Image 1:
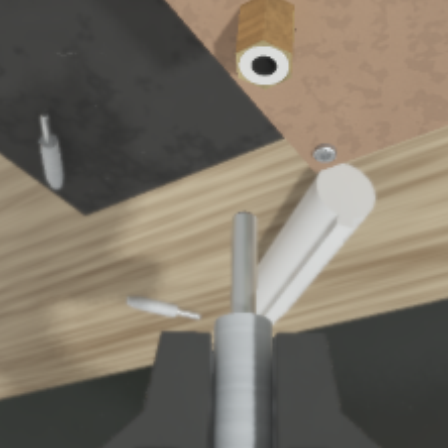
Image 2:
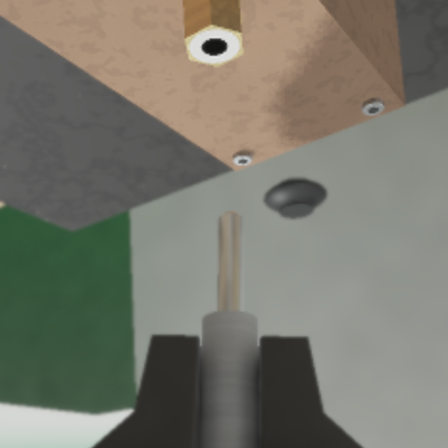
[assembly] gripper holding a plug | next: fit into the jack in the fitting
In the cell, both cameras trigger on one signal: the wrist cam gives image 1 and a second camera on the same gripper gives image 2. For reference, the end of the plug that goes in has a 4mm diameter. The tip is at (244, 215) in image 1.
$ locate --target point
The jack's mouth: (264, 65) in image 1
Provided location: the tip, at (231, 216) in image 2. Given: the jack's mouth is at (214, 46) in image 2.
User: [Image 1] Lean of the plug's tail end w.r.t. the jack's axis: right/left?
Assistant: right
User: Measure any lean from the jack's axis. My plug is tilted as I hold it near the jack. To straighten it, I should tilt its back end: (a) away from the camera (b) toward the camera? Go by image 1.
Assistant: b
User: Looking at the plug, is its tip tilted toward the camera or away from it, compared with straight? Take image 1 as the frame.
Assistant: toward
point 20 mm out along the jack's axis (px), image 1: (255, 161)
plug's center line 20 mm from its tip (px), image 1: (243, 336)
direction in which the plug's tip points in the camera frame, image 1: [0.01, -0.97, 0.26]
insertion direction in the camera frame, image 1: [0.08, -0.93, 0.35]
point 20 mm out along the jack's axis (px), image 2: (221, 157)
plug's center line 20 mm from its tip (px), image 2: (229, 333)
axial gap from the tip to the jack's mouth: 30.2 mm
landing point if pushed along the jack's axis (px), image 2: (221, 45)
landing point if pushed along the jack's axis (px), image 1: (257, 66)
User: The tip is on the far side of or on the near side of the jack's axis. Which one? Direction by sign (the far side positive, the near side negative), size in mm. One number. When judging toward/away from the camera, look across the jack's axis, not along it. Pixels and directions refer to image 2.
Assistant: -0.2
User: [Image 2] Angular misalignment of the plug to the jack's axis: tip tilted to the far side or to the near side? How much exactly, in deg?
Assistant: 6° to the far side
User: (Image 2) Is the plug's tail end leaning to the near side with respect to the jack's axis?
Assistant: yes
